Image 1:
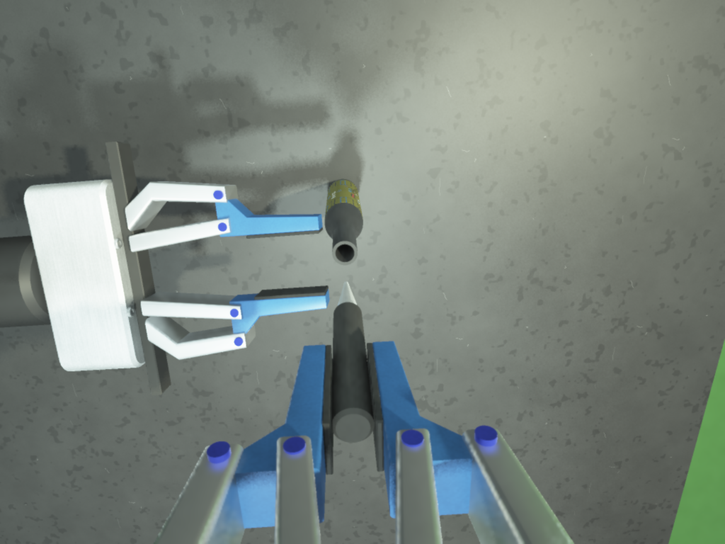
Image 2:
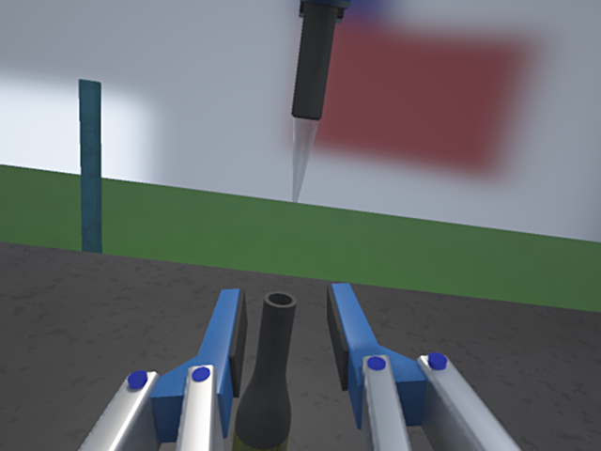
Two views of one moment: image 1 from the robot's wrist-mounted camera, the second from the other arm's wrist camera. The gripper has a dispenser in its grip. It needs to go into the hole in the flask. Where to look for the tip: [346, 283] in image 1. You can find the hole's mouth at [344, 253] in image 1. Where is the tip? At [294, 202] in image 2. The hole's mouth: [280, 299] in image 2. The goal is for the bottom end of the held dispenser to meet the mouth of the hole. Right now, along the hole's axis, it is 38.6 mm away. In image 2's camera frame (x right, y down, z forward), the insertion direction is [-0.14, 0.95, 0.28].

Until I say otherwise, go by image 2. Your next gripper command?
It's lined up and straight, so slide it straight in.
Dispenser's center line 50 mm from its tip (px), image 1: [348, 342]
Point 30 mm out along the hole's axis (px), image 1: [345, 275]
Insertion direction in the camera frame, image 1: [-0.05, -0.36, 0.93]
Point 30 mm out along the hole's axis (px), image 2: [290, 225]
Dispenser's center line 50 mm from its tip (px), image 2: [314, 53]
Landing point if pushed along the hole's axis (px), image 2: [280, 299]
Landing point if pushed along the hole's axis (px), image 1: [345, 253]
